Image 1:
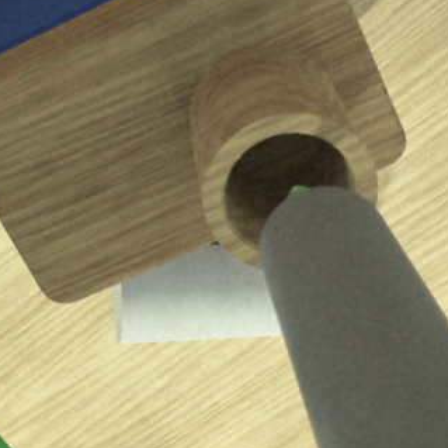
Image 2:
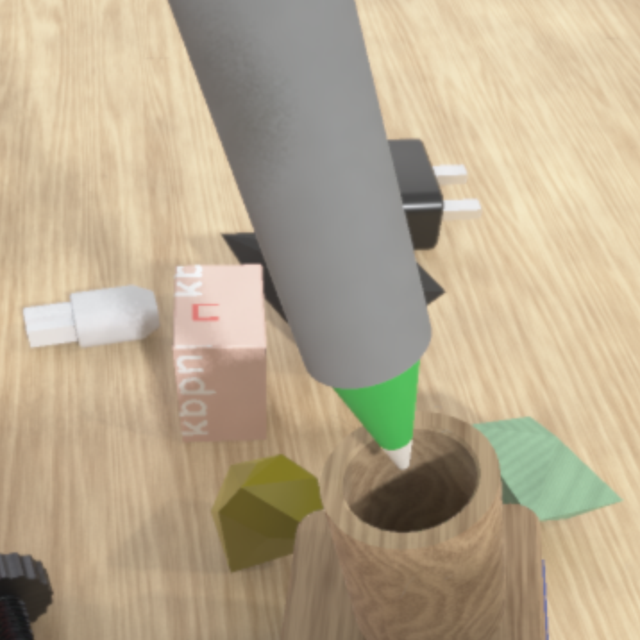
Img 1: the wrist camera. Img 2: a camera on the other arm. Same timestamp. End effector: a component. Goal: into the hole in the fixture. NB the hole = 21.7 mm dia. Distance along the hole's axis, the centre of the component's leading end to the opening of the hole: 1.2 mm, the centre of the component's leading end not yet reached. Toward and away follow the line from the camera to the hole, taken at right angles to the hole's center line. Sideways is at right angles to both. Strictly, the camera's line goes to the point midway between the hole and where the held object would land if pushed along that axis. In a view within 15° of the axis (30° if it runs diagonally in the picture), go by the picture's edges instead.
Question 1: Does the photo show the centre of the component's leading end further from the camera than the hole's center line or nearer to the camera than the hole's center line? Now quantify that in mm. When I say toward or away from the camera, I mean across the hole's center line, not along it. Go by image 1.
Nearer, 0.9 mm
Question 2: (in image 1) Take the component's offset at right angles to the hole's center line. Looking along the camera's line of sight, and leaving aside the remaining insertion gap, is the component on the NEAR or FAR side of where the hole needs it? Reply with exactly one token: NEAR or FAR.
NEAR
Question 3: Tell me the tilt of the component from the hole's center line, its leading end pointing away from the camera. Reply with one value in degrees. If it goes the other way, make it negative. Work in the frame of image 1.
6
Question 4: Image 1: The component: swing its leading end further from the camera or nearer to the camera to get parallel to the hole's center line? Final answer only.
Nearer
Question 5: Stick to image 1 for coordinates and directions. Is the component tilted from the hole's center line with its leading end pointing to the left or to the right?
Left
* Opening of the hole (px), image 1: x=290, y=195
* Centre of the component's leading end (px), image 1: x=297, y=191
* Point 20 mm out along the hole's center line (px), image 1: x=309, y=251
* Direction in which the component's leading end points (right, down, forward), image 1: [0.02, -0.31, 0.95]
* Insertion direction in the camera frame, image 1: [0.01, -0.40, 0.91]
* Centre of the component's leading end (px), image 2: x=403, y=465
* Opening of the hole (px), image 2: x=408, y=476
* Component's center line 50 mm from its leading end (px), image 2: x=318, y=185
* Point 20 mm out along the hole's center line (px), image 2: x=393, y=386
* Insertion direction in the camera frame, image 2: [0.20, 0.61, 0.76]
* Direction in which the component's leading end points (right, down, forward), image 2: [0.28, 0.64, 0.71]
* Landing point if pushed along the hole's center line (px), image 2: x=404, y=469
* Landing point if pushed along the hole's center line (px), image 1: x=296, y=188
